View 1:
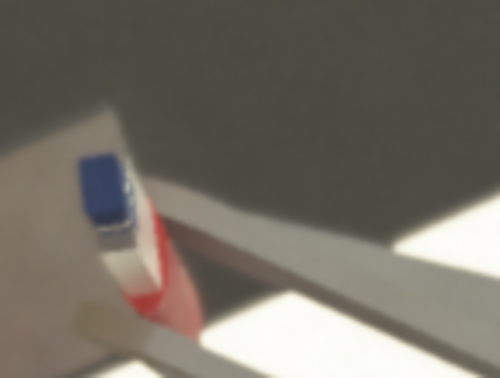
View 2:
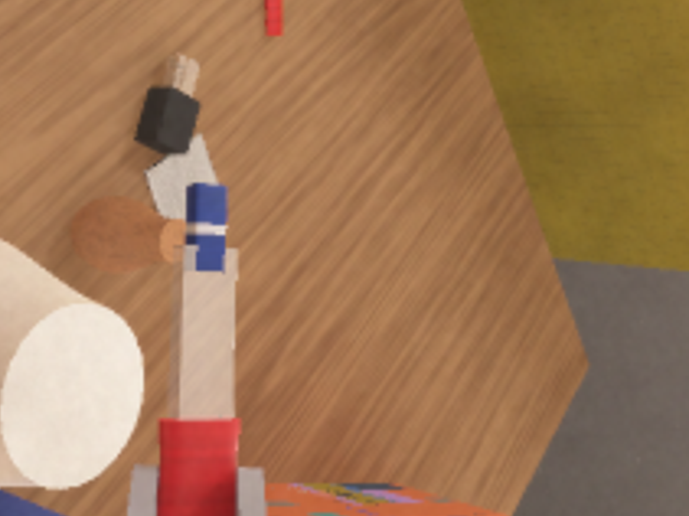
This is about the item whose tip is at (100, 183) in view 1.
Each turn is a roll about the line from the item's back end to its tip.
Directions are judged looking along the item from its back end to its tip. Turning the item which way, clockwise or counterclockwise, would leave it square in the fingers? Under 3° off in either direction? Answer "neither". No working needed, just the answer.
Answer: counterclockwise

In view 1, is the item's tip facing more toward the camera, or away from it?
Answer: toward

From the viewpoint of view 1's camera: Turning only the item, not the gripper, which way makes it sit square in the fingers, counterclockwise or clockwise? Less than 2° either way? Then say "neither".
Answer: clockwise

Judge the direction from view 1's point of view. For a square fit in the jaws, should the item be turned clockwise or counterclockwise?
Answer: clockwise
